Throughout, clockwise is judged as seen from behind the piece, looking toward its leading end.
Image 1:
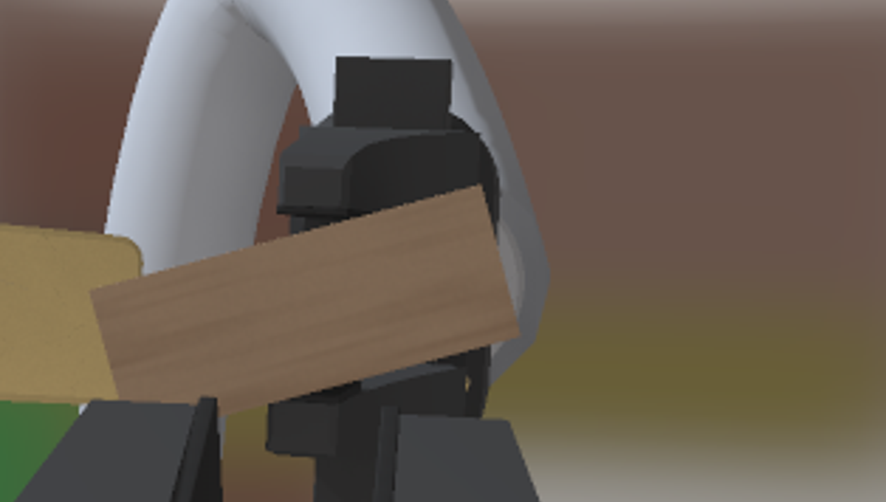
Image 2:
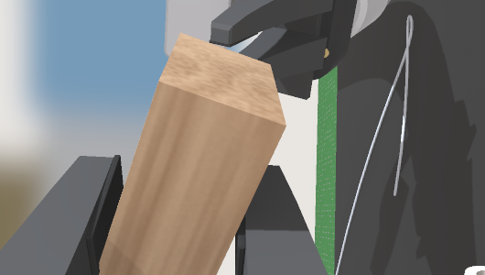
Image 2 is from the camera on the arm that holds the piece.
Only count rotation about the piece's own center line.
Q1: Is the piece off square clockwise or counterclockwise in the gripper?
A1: clockwise

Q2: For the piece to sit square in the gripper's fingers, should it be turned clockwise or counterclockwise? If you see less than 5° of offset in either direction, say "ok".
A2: counterclockwise
